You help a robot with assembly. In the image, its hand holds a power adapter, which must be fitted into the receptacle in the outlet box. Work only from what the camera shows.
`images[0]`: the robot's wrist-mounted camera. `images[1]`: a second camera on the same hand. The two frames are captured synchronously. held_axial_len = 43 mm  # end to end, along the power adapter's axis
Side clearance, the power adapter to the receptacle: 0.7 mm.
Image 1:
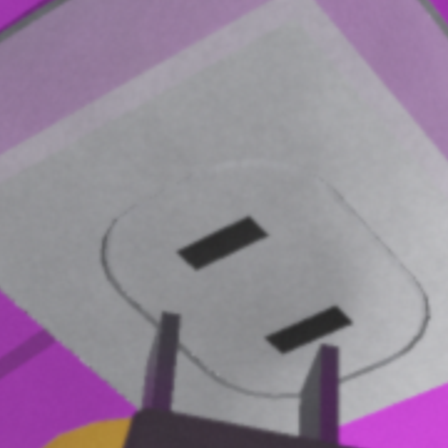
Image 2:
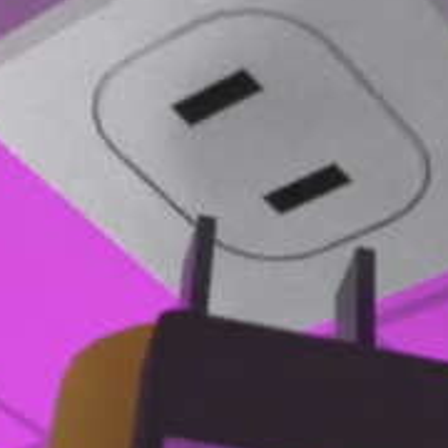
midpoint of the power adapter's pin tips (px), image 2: (277,253)
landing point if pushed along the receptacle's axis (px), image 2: (282,168)
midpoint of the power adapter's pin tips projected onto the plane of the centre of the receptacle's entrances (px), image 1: (247,265)
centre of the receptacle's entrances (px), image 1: (266,288)
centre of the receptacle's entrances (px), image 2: (262,144)
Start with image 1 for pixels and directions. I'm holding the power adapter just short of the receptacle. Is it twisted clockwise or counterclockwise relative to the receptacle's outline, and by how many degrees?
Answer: Counterclockwise, 40 degrees.
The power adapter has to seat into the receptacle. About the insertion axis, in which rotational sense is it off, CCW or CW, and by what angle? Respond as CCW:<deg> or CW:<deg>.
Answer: CCW:40
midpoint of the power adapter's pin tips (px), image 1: (242,351)
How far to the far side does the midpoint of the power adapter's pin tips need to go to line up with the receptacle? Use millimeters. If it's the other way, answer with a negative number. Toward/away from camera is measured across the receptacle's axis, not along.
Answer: 2.6
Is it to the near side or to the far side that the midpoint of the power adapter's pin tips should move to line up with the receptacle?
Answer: far side
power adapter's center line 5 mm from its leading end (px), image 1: (239,399)
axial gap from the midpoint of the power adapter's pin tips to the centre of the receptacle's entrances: 9.6 mm
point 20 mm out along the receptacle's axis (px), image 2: (249,335)
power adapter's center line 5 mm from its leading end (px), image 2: (275,302)
